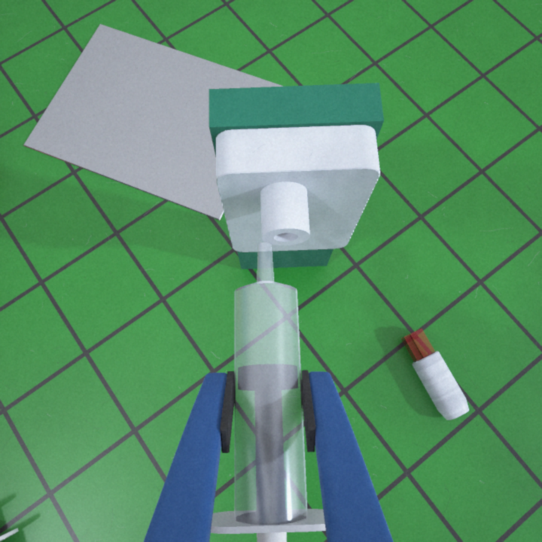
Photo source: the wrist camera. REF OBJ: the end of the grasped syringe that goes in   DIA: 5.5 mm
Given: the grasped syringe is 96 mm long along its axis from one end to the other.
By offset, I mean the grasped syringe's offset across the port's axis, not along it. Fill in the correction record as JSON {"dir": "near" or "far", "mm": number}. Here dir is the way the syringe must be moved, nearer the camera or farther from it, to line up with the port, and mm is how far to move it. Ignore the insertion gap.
{"dir": "near", "mm": 5}
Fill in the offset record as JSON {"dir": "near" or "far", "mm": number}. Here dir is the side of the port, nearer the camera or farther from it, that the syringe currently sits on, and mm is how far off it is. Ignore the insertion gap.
{"dir": "far", "mm": 5}
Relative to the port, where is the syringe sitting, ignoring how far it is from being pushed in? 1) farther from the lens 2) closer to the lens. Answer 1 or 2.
1
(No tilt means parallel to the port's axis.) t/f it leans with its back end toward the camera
true
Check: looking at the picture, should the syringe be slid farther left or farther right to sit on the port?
Farther right
